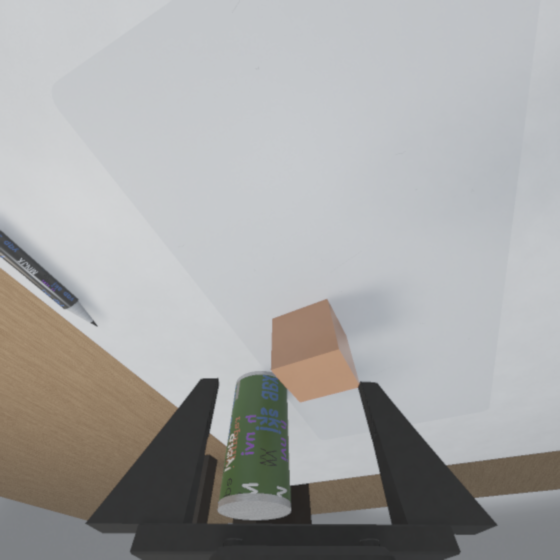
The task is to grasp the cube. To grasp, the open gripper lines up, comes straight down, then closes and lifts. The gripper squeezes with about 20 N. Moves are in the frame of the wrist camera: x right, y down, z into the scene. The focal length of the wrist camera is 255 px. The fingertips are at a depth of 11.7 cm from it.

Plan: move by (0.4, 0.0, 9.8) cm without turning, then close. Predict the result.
A finger hits the cube on the way in.

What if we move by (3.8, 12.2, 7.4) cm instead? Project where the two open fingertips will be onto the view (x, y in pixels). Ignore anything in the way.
(294, 505) and (379, 506)

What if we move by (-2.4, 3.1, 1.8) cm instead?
(182, 425) and (303, 427)

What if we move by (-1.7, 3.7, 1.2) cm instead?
(190, 445) and (318, 447)

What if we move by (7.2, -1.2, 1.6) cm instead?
(366, 346) and (486, 349)
